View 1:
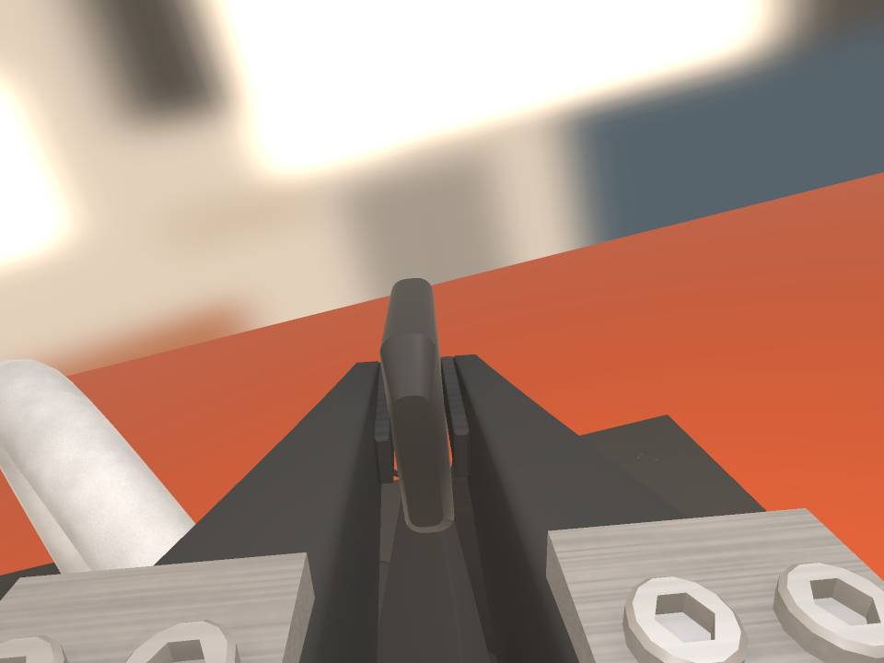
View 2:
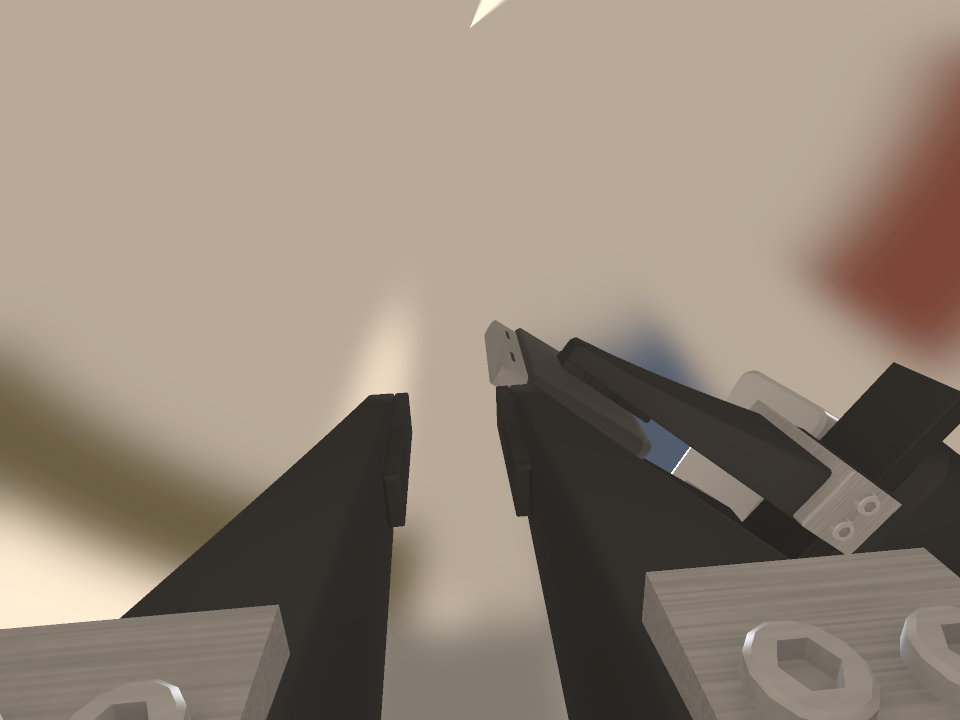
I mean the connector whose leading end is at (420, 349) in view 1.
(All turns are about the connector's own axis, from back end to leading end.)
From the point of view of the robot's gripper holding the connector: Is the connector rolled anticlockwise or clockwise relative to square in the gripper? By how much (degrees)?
3 deg anticlockwise
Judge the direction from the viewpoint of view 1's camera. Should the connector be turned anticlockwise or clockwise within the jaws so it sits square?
Clockwise
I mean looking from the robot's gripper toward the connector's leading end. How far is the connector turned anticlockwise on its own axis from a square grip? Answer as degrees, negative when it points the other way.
3
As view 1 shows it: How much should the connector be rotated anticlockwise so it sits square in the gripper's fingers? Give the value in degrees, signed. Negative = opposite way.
-3
